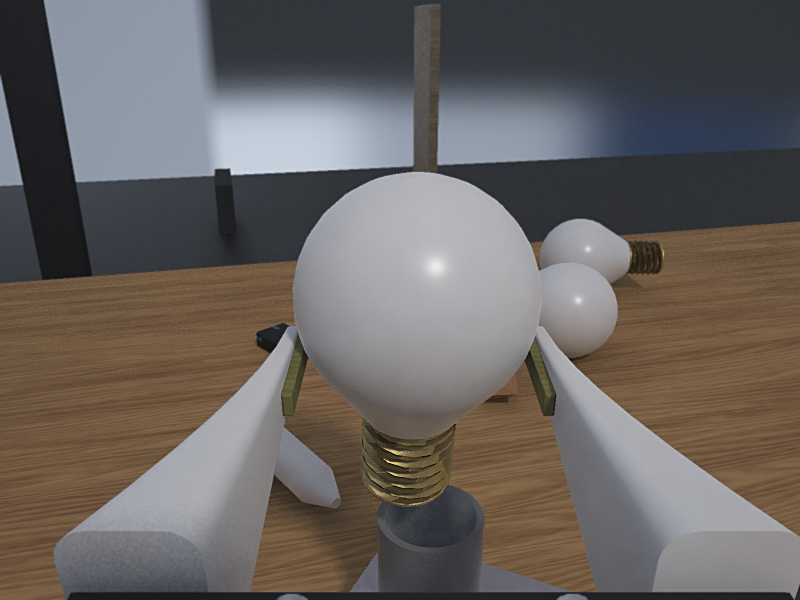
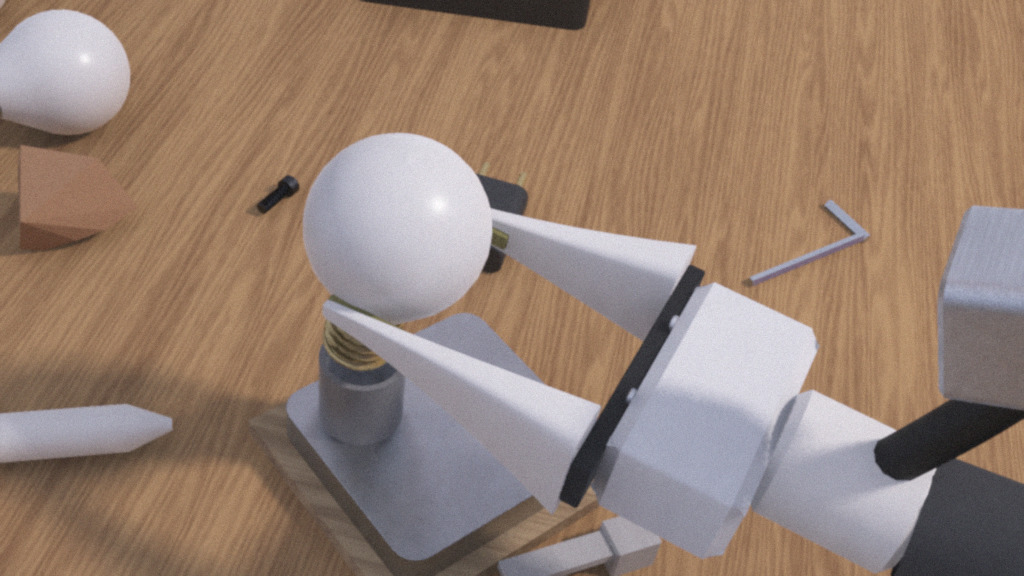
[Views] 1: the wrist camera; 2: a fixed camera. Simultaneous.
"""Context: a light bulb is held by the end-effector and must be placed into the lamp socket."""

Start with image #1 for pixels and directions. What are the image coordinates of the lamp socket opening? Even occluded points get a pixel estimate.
(430, 515)
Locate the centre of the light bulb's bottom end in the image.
(405, 473)
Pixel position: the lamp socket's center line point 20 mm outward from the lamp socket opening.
(431, 458)
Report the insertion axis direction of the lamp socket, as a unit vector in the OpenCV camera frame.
[0.00, 0.93, 0.37]
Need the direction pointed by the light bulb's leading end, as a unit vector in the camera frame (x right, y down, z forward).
[-0.04, 0.84, 0.54]
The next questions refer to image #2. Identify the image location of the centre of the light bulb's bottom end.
(357, 342)
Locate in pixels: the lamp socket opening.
(363, 356)
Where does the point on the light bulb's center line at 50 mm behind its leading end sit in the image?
(390, 248)
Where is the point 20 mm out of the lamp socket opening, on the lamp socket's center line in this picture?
(365, 319)
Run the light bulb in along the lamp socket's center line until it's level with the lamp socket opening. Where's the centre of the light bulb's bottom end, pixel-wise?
(356, 372)
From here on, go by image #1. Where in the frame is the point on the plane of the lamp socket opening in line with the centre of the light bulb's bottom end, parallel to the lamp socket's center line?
(405, 519)
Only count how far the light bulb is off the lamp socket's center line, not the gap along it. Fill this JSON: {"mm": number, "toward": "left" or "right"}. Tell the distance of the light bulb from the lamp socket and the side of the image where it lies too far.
{"mm": 7.4, "toward": "left"}
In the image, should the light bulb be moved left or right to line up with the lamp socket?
Right
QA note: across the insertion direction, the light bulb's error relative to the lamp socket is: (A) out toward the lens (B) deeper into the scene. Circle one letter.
A
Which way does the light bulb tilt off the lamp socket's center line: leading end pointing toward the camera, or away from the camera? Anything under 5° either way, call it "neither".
away
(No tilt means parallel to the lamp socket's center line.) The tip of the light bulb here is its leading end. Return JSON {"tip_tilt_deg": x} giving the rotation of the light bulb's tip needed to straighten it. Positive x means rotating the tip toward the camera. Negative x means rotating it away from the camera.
{"tip_tilt_deg": 11}
